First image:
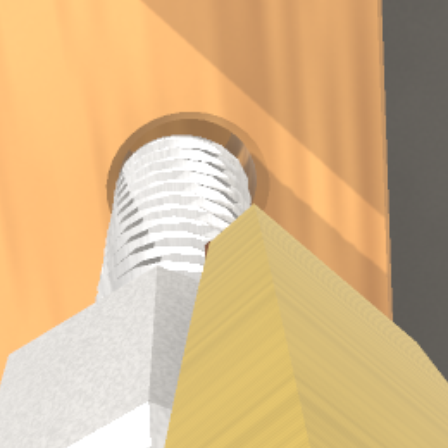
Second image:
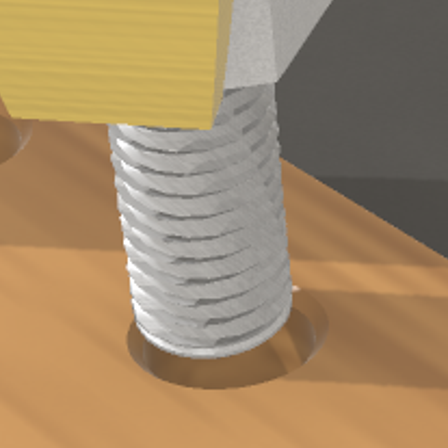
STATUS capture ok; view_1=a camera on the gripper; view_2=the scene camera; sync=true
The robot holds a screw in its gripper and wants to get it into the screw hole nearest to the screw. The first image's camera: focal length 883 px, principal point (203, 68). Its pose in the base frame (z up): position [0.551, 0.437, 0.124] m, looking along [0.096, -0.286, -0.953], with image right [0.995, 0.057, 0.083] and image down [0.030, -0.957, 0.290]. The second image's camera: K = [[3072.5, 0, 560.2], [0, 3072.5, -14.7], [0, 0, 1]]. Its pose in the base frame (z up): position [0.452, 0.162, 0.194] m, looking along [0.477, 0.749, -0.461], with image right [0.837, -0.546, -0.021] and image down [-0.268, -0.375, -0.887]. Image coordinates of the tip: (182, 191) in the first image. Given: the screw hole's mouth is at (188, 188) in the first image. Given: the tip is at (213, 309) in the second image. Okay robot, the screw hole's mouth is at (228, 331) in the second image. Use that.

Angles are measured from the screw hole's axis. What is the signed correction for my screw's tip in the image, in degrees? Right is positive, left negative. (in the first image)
-5°
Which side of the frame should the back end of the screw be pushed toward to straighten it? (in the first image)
Right
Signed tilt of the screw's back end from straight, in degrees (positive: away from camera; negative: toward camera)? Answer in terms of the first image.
+5°
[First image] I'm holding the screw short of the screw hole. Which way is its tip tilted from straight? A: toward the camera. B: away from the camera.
A
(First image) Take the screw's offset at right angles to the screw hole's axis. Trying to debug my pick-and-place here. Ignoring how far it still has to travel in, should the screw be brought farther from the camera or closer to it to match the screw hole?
Farther
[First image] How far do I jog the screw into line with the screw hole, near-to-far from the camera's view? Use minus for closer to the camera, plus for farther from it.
+0.9 mm
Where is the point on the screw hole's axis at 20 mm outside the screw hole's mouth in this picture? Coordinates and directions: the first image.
(202, 273)
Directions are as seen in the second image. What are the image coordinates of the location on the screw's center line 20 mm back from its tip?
(195, 146)
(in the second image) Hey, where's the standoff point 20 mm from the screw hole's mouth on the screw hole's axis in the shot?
(213, 155)
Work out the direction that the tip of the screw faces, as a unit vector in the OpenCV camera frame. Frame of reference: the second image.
[0.02, 0.82, 0.57]
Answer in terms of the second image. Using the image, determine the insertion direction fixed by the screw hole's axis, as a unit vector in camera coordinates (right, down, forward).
[0.02, 0.89, 0.46]
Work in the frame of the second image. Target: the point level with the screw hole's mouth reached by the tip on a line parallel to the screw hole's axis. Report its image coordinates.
(215, 330)
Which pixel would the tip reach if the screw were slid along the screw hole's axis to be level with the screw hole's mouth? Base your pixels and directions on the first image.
(180, 182)
